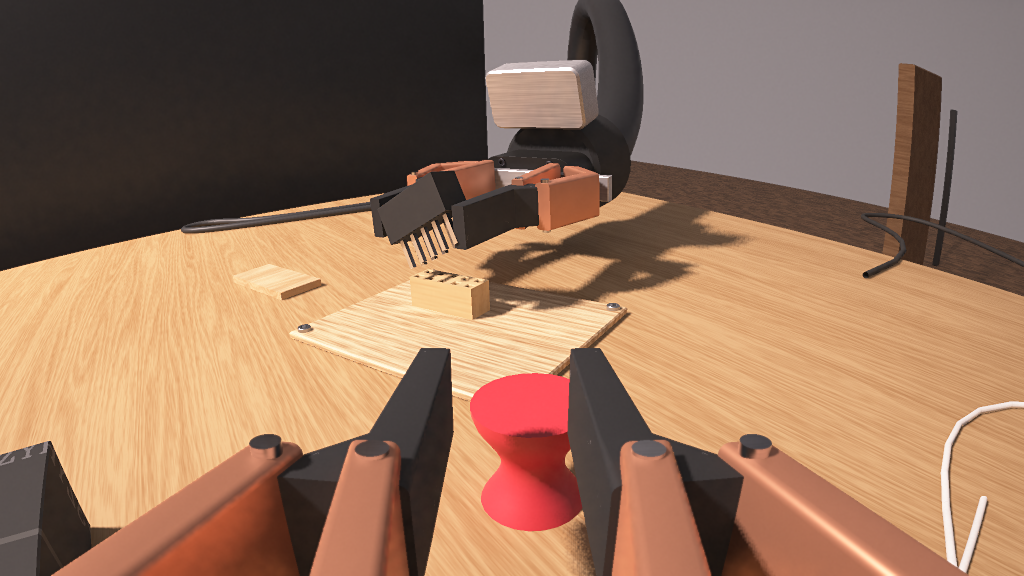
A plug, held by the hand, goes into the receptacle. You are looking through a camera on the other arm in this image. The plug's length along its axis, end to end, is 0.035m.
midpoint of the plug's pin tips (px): (440, 254)
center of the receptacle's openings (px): (448, 278)
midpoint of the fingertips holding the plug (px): (415, 222)
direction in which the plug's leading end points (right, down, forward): [0.38, 0.92, -0.03]
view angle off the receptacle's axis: 72°
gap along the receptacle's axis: 14 mm
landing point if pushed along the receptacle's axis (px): (442, 282)
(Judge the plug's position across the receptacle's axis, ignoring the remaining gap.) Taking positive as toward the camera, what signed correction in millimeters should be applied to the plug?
-5 mm
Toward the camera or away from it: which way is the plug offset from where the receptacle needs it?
Toward
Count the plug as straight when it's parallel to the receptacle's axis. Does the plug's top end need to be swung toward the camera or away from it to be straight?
The top end needs to be swung toward the camera.
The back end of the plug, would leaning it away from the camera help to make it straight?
No
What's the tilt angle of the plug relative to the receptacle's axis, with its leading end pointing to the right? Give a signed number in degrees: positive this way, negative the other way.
+18
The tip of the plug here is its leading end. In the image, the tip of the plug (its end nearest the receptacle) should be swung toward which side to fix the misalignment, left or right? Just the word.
left
